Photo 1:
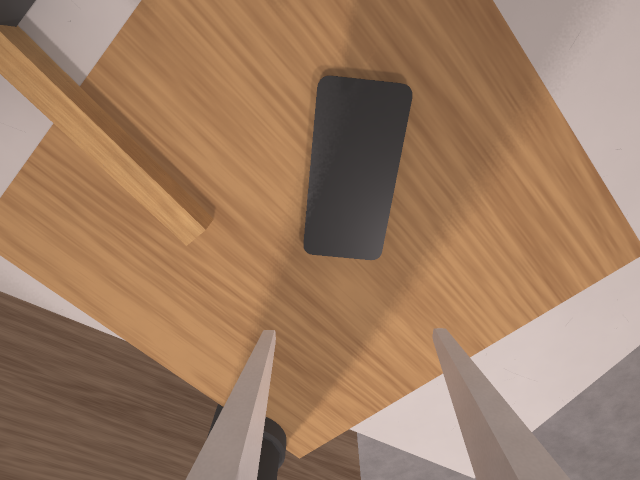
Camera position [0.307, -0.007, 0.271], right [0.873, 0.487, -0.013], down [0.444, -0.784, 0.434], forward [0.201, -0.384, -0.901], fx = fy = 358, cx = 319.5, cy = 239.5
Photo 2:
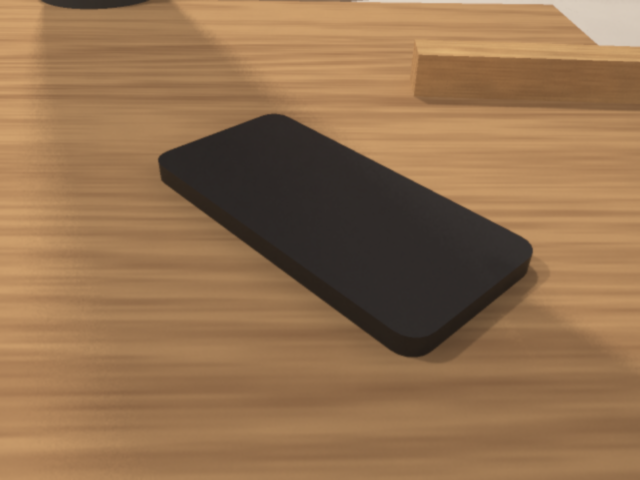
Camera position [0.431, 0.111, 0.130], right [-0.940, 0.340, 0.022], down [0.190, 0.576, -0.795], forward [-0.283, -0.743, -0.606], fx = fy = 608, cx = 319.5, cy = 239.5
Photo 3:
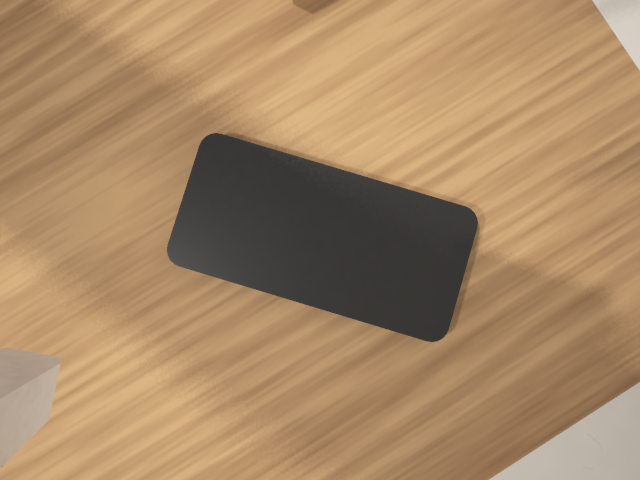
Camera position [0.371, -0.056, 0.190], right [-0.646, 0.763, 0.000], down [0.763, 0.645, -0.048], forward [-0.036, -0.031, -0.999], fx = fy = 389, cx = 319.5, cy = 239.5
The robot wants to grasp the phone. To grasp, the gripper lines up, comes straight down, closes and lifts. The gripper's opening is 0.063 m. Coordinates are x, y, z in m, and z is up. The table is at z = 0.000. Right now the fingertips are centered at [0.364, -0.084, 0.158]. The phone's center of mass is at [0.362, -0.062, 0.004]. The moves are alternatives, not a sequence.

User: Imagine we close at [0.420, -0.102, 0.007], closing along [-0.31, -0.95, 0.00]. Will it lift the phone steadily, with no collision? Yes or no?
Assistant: No

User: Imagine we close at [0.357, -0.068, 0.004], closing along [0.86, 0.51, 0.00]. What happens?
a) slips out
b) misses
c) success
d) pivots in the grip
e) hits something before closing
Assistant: e

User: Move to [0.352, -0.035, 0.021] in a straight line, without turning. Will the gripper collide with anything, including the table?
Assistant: No.
